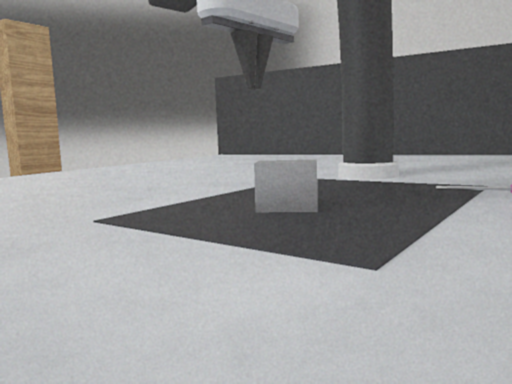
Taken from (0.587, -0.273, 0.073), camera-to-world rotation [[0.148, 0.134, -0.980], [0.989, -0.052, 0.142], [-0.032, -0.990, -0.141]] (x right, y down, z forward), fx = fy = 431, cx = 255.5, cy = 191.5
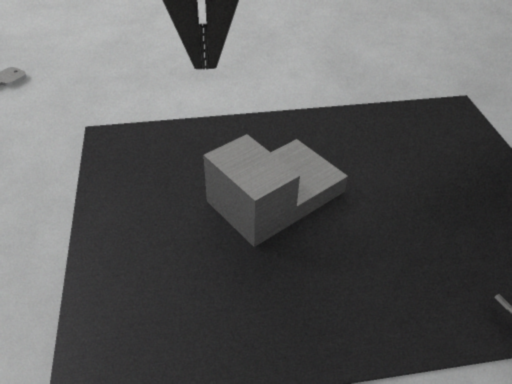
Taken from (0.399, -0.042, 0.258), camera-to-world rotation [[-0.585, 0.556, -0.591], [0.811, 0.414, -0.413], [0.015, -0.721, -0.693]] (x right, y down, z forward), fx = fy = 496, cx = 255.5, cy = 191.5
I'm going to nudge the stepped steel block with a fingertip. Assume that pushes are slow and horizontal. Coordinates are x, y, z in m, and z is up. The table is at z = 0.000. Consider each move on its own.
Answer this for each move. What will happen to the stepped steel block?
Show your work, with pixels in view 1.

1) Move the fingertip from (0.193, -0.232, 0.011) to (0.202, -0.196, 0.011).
Center of mass: (287, 187)
Path: (238, 198) to (279, 198)
Looking along the push, its line passes 0.020 m right of the center of mass.
Pushing on the right turns it counterclockwise.
Answer: It slides, and turns counterclockwise by about 25° (seen from above).

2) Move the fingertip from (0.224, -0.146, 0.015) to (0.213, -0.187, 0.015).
Center of mass: (287, 187)
Path: (339, 193) to (291, 194)
Looking along the push, its line passes 0.028 m left of the center of mass.
Pushing on the left turns it clockwise.
Answer: It slides, and turns clockwise by about 30° (seen from above).

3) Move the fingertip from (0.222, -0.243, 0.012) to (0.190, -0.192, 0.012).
Center of mass: (287, 187)
Path: (229, 203) to (280, 194)
The line of the push goes through the center of mass.
That leaves almost no lever to turn it.
Answer: It slides along with almost no turn.

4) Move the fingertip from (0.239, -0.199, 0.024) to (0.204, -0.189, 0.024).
Center of mass: (287, 187)
Path: (283, 189) to (285, 183)
The line of the push goes through the center of mass.
That leaves almost no lever to turn it.
Answer: It slides along with almost no turn.
